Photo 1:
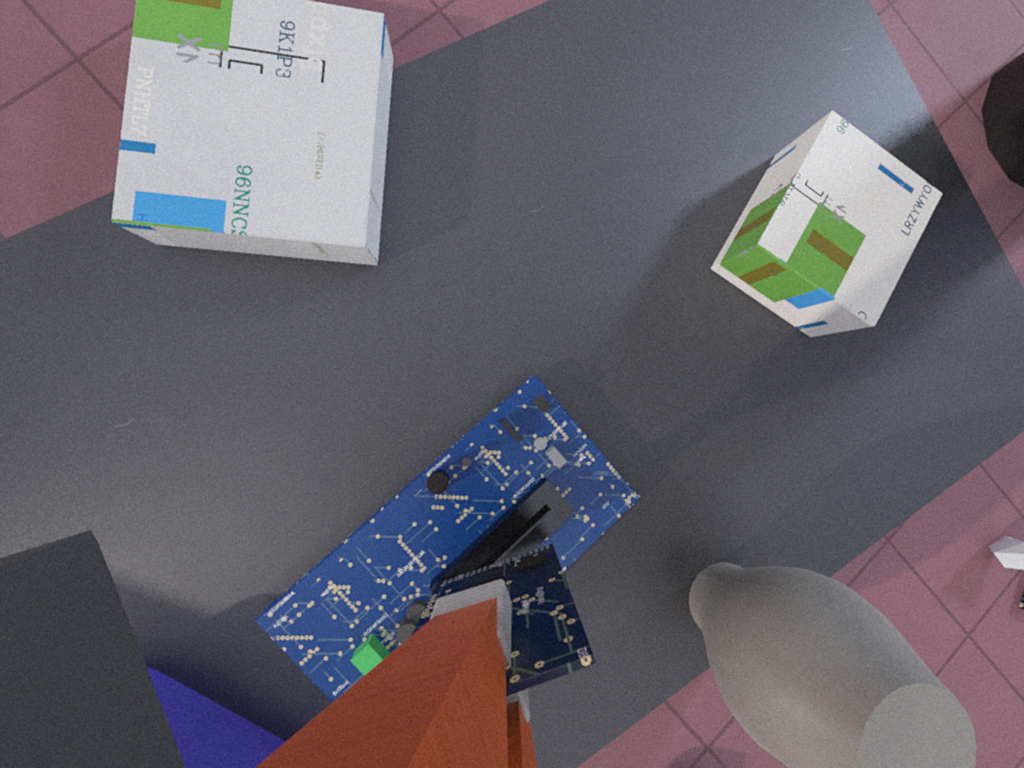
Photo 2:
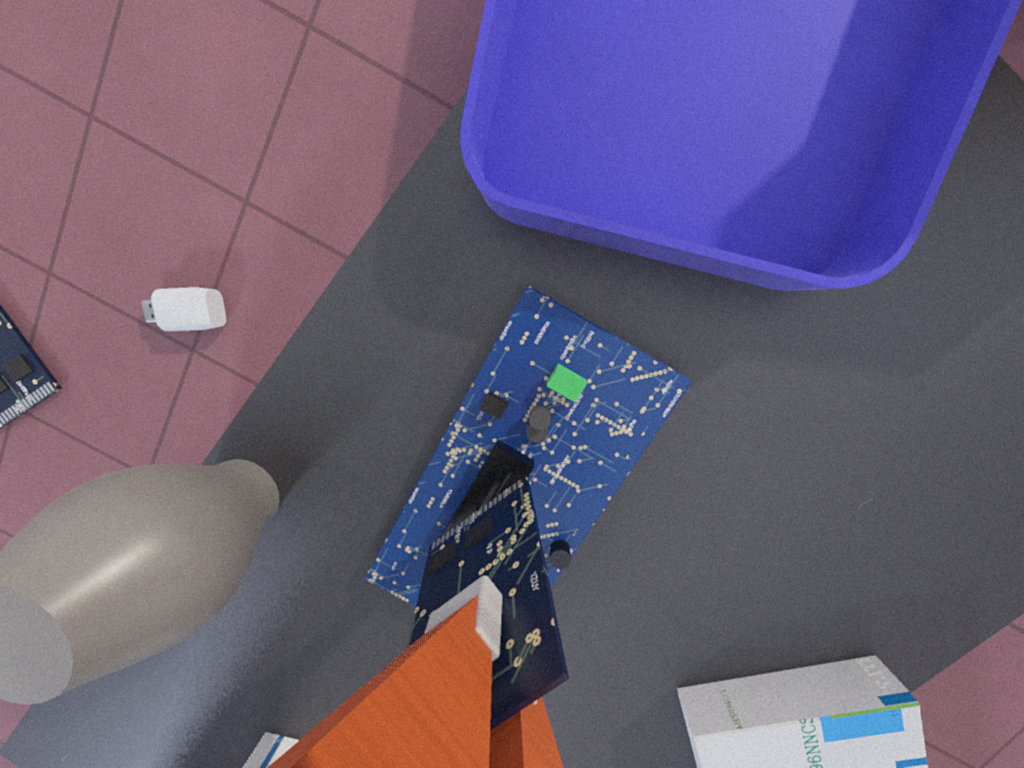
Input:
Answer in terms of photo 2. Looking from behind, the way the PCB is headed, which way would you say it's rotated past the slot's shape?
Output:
Clockwise.

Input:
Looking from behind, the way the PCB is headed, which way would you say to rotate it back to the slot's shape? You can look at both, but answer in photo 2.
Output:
Counterclockwise.

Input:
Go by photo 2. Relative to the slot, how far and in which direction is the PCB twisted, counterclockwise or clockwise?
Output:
It's twisted 23.2° clockwise.

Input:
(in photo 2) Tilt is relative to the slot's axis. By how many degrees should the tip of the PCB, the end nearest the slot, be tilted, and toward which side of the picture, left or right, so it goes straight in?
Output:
8.3° to the right

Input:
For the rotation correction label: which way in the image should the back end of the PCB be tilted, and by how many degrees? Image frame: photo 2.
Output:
Left, 8.3°

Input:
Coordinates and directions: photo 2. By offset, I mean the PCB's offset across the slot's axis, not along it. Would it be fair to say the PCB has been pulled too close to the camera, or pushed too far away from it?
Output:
pulled
